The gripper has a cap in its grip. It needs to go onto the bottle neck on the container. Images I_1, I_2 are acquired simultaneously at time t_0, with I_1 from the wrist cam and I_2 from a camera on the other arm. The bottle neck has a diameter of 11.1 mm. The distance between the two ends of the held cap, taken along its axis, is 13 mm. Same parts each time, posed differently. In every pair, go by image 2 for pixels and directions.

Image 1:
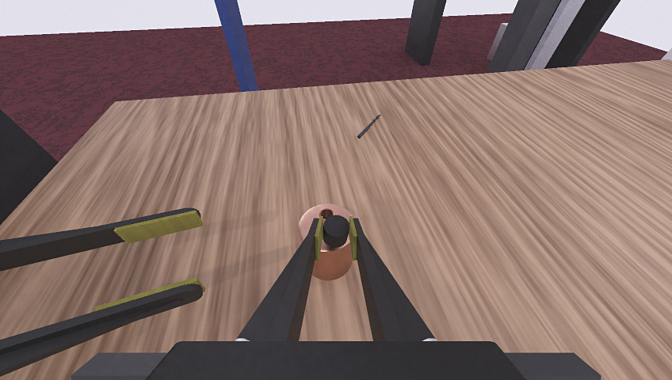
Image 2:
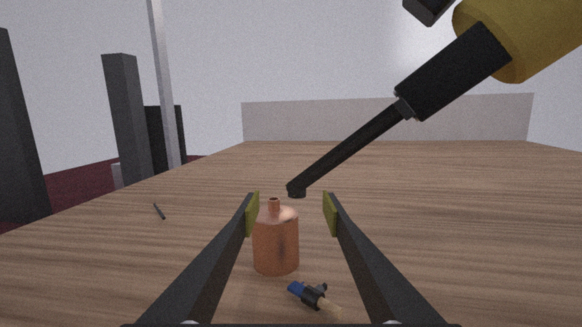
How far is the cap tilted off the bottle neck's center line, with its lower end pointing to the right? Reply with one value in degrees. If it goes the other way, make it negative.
-2
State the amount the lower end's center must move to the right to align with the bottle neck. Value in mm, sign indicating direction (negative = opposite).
-21.2

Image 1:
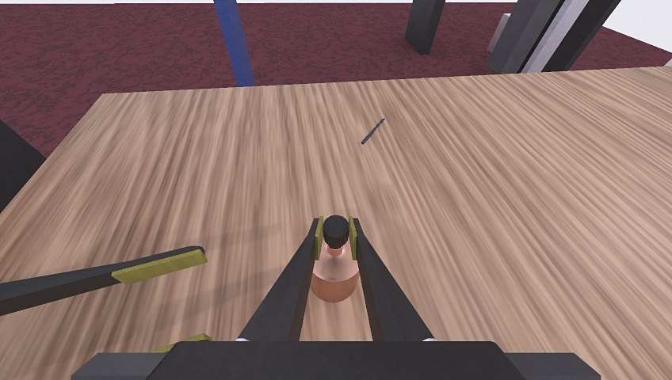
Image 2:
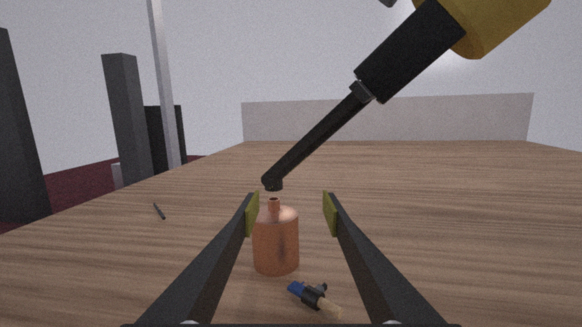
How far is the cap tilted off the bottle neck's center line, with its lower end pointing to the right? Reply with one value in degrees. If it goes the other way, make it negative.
1
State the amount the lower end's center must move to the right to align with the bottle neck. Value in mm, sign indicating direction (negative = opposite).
-0.7

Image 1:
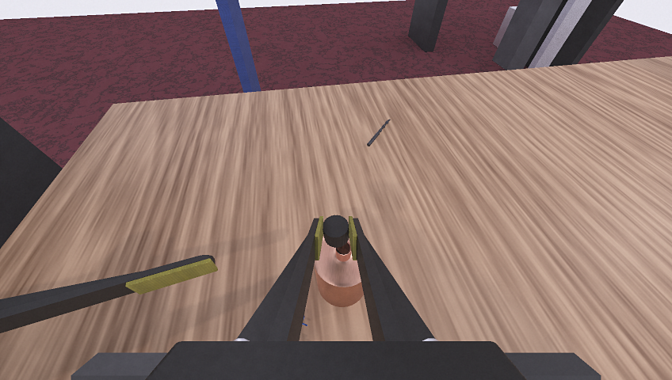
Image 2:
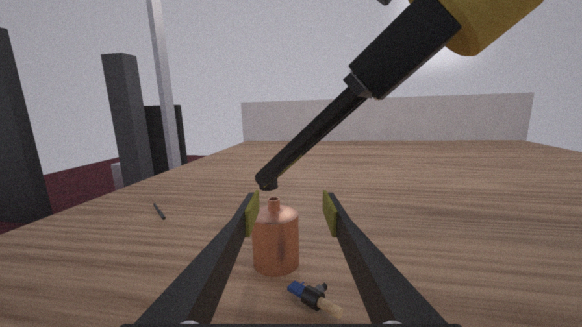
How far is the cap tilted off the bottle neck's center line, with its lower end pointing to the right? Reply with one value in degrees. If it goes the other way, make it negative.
2
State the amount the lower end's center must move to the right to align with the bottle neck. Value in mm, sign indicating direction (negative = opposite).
3.9

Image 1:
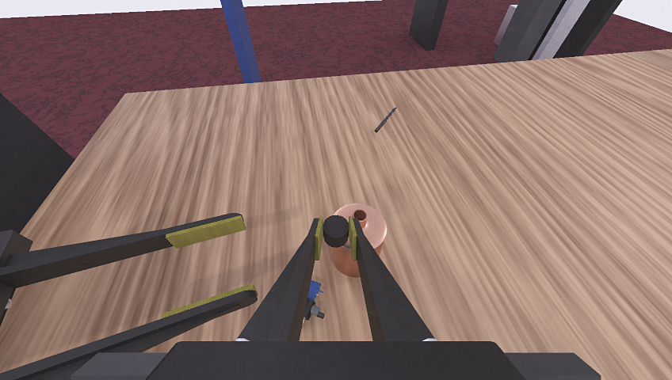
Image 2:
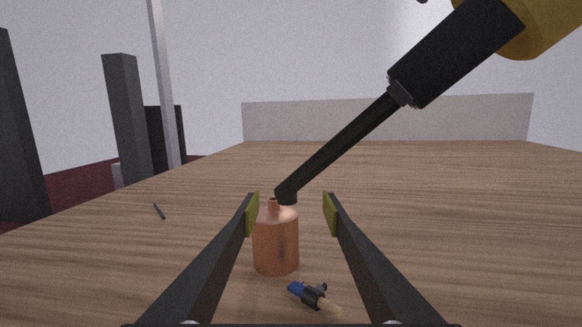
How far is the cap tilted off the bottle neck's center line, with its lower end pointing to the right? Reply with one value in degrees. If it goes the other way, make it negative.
0
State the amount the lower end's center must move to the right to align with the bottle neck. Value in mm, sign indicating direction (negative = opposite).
-11.6

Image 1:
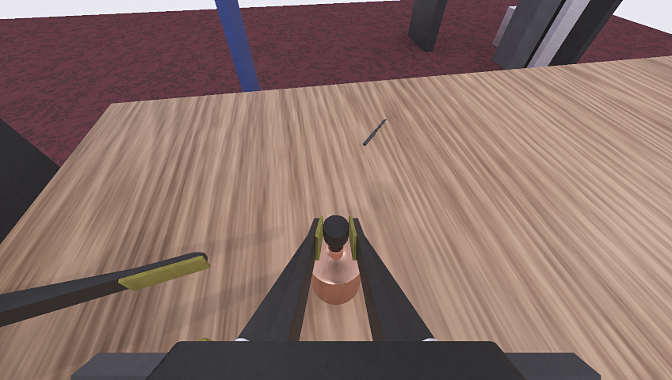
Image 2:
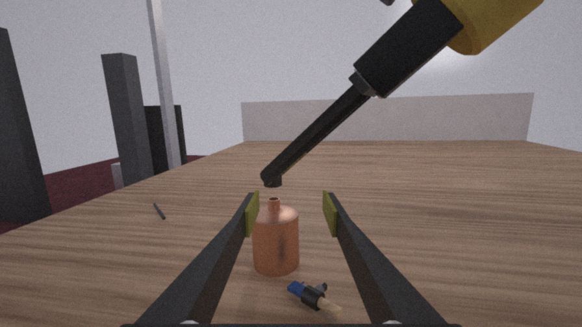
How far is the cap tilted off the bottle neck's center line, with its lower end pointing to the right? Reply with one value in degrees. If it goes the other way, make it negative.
0
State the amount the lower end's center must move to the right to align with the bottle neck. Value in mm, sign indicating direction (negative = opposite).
0.0

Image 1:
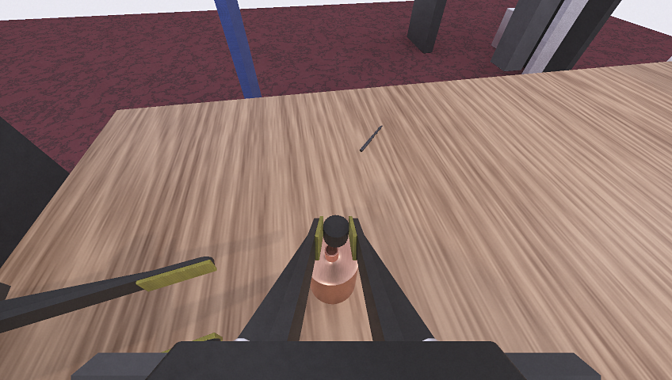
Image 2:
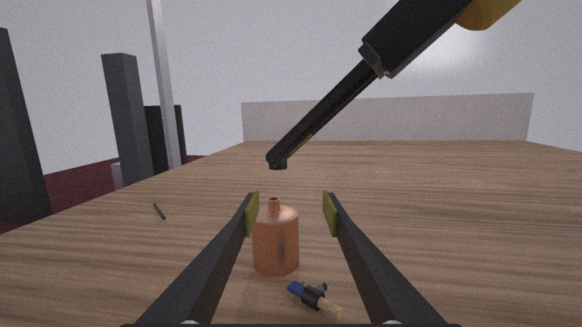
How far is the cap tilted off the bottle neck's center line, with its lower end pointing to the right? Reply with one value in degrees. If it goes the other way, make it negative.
-1
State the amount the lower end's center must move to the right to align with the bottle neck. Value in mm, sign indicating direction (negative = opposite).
-5.3
